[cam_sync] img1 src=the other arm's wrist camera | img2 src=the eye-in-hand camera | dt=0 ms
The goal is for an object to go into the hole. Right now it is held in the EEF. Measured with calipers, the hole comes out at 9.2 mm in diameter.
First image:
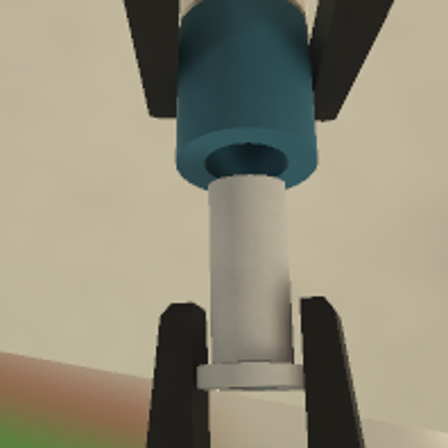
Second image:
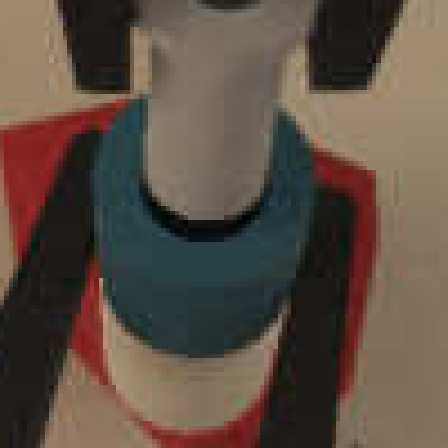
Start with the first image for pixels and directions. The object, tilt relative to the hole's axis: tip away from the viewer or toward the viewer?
Toward
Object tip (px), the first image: (246, 186)
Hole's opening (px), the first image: (246, 164)
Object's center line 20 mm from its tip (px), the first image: (253, 377)
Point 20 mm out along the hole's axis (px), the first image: (251, 342)
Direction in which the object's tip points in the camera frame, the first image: [0.01, -0.94, 0.35]
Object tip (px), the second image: (205, 167)
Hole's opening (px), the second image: (204, 179)
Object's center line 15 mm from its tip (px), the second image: (220, 36)
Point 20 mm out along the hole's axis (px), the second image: (216, 58)
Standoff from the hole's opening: 3 mm
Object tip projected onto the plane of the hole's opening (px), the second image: (204, 182)
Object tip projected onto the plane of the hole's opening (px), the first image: (246, 163)
